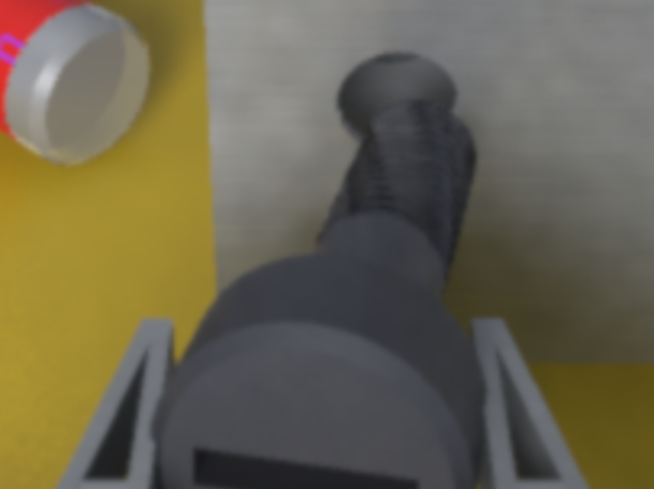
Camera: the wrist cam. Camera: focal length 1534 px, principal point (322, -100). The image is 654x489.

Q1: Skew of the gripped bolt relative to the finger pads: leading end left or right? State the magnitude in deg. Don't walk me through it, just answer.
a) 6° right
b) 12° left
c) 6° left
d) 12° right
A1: d

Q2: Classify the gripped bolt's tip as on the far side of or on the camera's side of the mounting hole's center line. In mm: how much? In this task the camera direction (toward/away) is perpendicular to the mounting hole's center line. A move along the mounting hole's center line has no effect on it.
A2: Far side, 5.4 mm

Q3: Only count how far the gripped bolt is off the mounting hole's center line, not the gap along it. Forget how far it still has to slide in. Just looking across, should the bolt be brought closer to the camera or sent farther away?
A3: closer

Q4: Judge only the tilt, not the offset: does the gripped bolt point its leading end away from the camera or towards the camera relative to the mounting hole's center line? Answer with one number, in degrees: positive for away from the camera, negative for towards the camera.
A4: 13

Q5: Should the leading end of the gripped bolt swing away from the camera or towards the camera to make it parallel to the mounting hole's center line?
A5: Towards
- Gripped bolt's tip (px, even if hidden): (420, 151)
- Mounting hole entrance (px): (397, 103)
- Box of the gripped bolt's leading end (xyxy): [367, 101, 473, 200]
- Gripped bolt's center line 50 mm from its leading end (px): (351, 348)
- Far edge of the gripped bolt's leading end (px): (421, 200)
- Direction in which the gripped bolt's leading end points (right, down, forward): [0.20, -0.26, 0.95]
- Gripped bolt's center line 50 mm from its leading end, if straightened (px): (446, 435)
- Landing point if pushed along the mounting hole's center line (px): (418, 134)
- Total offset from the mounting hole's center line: 5.9 mm
